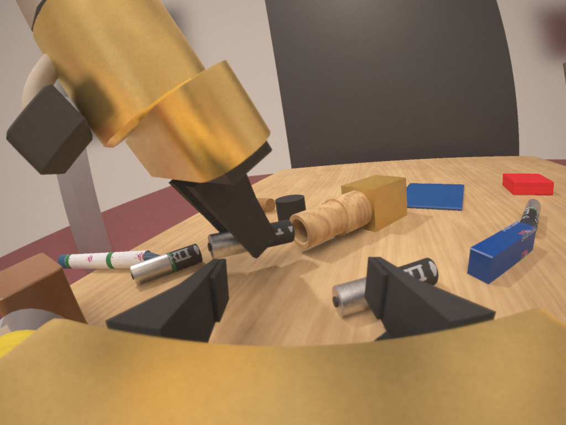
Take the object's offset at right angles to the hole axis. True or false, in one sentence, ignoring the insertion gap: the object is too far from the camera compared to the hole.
False, it is not too far from the camera.

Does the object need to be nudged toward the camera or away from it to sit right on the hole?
Away from it

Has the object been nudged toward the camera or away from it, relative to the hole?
Toward it

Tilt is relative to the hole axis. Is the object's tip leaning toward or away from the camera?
It's leaning toward the camera.

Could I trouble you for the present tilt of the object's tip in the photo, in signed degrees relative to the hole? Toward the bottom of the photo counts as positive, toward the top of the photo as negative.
+8.2°

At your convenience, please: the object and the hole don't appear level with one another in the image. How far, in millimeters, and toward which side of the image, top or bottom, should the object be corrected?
Toward the bottom, 2.7 mm

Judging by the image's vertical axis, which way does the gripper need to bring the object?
Down

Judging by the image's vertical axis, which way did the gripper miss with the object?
Up
